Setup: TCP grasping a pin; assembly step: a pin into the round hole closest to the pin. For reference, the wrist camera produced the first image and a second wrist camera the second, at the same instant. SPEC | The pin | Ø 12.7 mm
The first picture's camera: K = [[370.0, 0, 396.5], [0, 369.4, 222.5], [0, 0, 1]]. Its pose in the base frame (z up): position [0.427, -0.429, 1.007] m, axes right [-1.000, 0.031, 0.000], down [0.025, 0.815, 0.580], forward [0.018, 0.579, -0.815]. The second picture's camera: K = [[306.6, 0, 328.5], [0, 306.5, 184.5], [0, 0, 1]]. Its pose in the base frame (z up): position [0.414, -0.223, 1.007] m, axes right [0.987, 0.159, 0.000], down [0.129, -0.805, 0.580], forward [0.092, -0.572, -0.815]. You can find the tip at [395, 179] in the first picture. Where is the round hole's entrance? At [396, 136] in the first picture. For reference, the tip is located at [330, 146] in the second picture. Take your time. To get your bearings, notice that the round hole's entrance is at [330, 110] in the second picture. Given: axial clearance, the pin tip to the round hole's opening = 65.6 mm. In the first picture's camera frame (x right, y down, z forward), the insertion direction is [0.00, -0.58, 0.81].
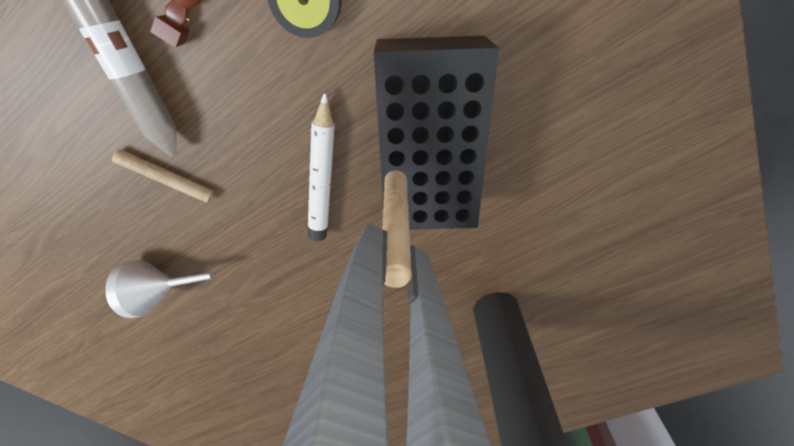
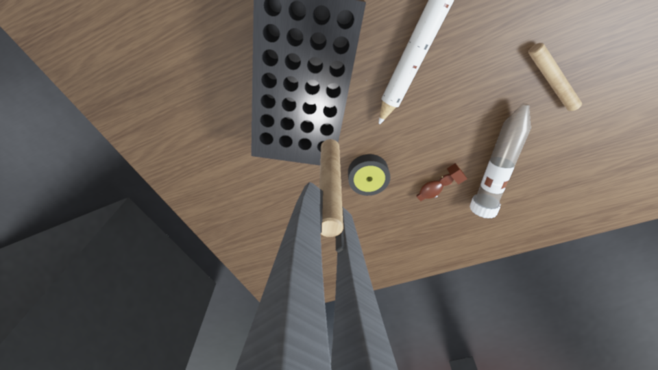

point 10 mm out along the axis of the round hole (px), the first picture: [395, 141]
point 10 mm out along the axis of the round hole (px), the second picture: [330, 115]
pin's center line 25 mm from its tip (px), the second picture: [330, 165]
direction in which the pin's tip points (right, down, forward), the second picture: [0.00, -0.58, 0.81]
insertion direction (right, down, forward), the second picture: [0.00, -0.58, 0.81]
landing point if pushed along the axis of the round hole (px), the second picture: [330, 110]
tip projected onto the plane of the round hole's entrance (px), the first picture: [396, 136]
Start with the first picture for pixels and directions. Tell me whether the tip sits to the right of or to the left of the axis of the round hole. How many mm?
0 mm
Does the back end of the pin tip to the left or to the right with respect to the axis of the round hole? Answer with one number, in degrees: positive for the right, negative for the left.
0
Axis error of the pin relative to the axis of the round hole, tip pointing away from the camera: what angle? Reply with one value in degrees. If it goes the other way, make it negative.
0
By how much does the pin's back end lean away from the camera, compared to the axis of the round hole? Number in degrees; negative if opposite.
0
